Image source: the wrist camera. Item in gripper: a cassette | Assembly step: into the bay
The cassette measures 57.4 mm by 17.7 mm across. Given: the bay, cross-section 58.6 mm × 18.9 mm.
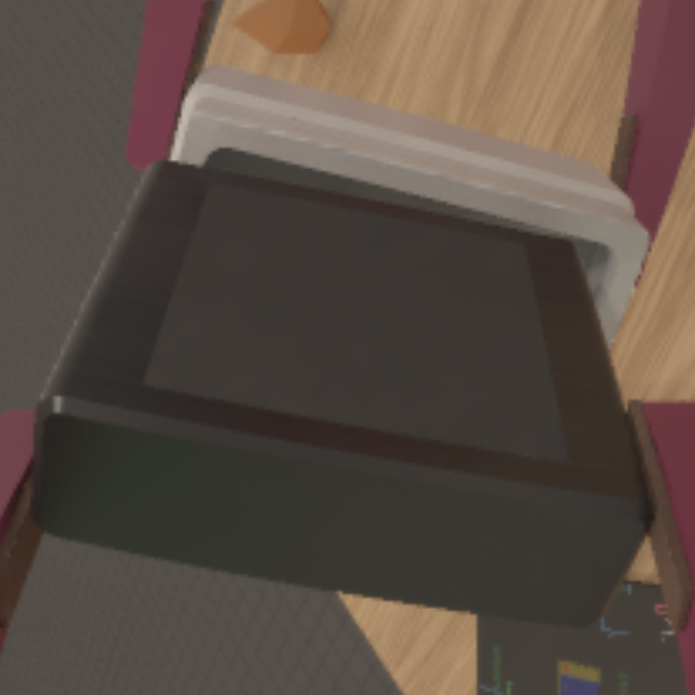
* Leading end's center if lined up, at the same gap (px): [405, 269]
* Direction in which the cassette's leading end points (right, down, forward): [0.08, -0.49, 0.87]
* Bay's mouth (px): [403, 261]
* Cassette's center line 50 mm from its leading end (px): [338, 517]
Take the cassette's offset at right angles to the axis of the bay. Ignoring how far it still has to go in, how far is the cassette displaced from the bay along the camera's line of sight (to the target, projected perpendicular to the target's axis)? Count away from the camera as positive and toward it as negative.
-3 mm
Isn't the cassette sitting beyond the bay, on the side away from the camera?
No
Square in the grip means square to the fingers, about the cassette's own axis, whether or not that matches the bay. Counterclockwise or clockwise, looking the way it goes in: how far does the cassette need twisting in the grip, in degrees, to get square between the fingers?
counterclockwise, 14 degrees
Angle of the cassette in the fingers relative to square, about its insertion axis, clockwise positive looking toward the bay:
+14°
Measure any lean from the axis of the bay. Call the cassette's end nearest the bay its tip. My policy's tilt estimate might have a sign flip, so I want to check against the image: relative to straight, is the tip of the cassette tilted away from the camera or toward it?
The tip is tilted toward the camera.
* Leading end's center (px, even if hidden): [355, 254]
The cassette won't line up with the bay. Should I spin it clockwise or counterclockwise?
Spin it 4° clockwise.
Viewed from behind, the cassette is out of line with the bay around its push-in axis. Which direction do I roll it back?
Clockwise
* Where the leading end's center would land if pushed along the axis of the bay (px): [354, 247]
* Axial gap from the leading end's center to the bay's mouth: 3 mm
